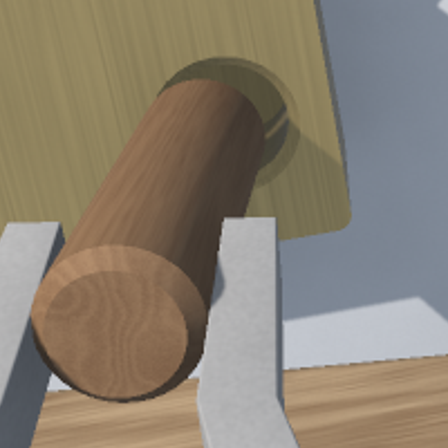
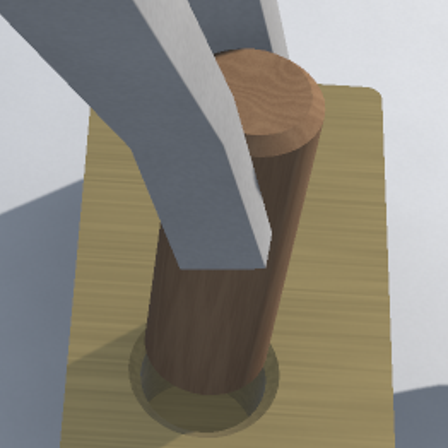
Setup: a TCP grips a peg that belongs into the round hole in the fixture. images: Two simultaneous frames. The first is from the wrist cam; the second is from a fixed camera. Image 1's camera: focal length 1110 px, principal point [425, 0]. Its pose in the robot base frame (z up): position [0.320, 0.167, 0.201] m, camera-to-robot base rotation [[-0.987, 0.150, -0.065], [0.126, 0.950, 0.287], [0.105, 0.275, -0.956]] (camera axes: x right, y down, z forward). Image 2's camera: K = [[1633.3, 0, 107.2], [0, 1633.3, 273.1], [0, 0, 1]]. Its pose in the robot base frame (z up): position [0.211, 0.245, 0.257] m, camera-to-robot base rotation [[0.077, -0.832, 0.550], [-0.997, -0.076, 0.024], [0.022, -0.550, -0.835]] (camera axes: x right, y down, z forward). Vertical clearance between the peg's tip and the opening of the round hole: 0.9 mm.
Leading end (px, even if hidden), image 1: [205, 132]
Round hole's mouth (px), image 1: [225, 127]
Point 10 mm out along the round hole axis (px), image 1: [221, 152]
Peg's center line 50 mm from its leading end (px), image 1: [135, 289]
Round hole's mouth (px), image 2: [204, 370]
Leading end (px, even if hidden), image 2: [204, 350]
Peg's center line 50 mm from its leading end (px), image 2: [243, 142]
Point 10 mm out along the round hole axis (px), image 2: [208, 338]
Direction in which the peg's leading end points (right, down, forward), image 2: [-0.06, 0.61, 0.79]
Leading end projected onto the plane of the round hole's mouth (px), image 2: [204, 353]
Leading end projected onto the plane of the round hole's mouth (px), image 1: [206, 130]

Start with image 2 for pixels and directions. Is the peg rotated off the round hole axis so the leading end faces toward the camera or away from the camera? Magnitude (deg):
Toward, 4°

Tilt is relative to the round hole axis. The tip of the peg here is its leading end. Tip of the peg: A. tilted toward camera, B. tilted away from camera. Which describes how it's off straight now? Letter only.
A

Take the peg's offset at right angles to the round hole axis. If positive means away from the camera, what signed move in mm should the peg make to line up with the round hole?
-3.2 mm

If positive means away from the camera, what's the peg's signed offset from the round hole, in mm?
+3.2 mm

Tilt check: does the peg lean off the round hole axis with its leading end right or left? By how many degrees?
Left, 2°
